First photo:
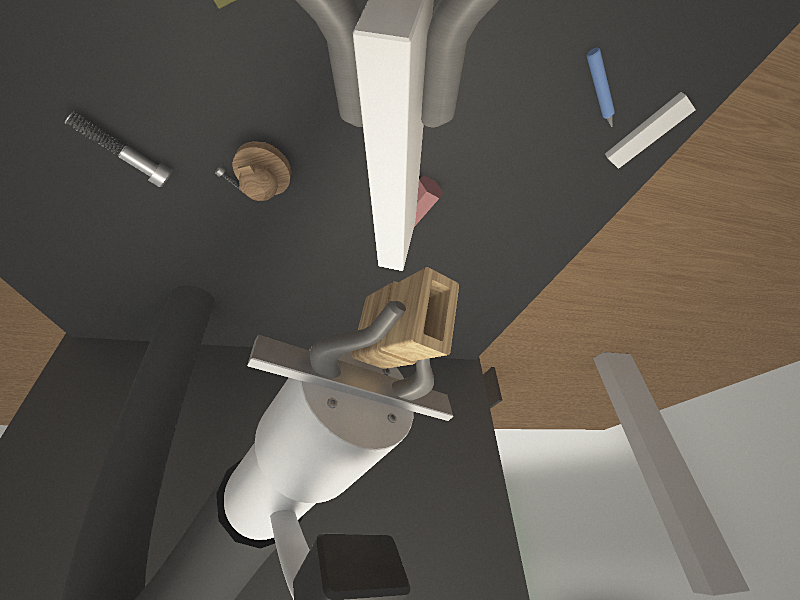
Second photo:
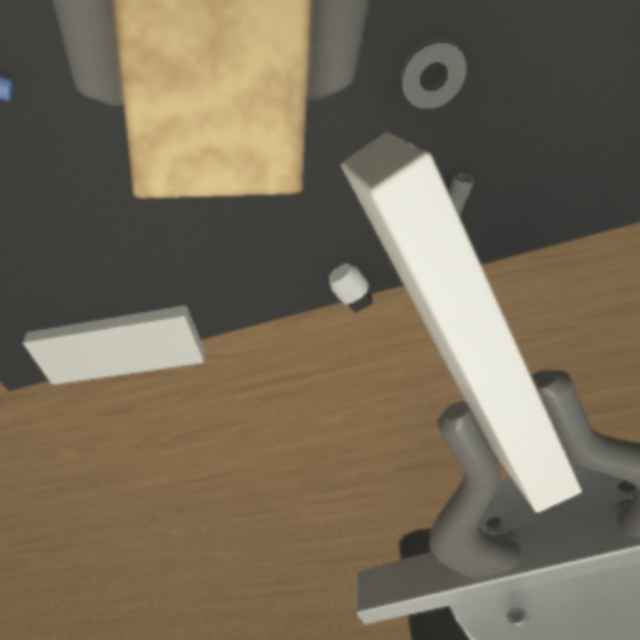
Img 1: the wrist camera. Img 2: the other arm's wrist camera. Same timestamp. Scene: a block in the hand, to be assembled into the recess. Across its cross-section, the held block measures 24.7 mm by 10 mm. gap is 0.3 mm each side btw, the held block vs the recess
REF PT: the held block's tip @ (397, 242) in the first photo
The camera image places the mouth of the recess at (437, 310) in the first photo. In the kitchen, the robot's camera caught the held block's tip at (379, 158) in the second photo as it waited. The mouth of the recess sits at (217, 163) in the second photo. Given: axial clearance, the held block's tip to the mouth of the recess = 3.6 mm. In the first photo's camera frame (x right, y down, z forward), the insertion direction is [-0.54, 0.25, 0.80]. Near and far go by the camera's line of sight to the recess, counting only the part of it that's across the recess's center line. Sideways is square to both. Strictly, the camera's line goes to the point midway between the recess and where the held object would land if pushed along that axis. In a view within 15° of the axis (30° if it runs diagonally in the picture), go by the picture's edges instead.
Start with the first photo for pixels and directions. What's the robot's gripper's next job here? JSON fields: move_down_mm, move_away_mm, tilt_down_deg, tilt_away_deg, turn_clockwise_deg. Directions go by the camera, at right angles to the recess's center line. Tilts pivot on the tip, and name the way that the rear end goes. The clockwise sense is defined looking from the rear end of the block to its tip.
{"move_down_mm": 32.6, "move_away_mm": 5.7, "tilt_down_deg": 22, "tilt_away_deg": 25, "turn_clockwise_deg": -2}
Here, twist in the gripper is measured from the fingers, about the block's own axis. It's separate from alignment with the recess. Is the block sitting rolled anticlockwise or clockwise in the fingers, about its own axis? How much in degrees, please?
Clockwise, 13°
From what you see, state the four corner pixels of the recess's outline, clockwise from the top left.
(432, 279), (450, 288), (443, 341), (422, 333)
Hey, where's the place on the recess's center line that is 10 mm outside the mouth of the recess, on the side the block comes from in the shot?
(453, 304)
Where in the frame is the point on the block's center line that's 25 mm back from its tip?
(397, 201)
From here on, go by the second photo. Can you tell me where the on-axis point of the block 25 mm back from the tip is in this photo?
(438, 277)
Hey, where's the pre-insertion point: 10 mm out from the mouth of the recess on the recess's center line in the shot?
(219, 235)
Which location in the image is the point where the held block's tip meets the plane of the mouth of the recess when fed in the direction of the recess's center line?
(382, 135)
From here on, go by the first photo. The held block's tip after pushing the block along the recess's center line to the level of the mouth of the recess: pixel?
(392, 246)
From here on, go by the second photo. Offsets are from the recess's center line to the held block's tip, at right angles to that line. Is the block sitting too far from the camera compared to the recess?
Yes
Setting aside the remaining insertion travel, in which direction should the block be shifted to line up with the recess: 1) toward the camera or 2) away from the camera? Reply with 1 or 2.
1
